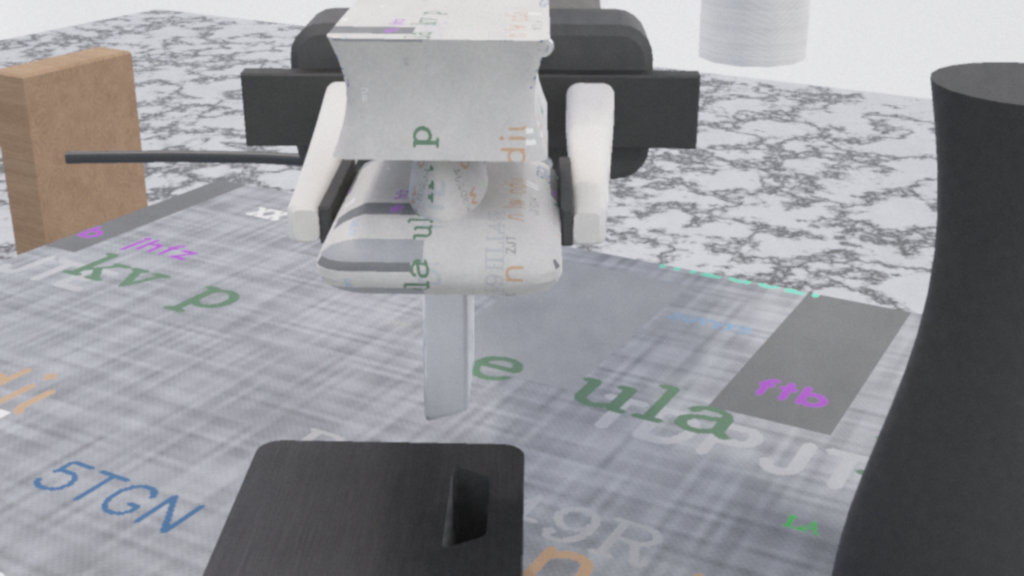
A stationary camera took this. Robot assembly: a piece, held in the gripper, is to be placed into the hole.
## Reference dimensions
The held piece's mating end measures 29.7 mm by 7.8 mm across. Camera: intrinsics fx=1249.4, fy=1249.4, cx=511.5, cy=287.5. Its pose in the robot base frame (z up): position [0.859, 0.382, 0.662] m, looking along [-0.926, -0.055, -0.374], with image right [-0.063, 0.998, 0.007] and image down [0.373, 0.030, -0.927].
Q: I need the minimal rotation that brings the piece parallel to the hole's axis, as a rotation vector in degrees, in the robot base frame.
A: [0, 0, 0]
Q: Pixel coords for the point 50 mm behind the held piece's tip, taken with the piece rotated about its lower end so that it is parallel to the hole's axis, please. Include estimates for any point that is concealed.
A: [448, 132]
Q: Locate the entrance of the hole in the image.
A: [468, 505]
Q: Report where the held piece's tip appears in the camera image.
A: [451, 386]
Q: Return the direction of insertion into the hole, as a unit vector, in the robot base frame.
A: [0.00, 0.00, -1.00]
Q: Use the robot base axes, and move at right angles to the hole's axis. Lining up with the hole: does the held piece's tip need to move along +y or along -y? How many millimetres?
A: +y, 3.1 mm
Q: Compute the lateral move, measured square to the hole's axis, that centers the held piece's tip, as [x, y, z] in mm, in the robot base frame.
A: [-0.4, 3.1, 0.0]
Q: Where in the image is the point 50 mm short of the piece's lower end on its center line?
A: [448, 132]
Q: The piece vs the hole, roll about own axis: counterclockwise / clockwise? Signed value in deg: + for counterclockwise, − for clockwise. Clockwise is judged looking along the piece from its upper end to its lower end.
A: 0
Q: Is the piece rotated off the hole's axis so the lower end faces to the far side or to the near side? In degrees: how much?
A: 0°
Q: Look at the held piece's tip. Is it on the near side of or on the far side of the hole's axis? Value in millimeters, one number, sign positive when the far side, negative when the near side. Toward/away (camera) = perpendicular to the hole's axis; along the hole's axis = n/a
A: -0.1
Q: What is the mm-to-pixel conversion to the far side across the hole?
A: 2.7
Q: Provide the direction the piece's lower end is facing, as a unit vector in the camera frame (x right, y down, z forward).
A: [-0.01, 0.93, 0.37]
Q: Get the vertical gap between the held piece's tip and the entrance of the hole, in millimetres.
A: 26.6 mm
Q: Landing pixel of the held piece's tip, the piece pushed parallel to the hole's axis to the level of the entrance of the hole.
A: [452, 505]
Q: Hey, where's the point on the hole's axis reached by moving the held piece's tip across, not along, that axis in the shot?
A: [467, 385]
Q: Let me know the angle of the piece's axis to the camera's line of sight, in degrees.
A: 64°
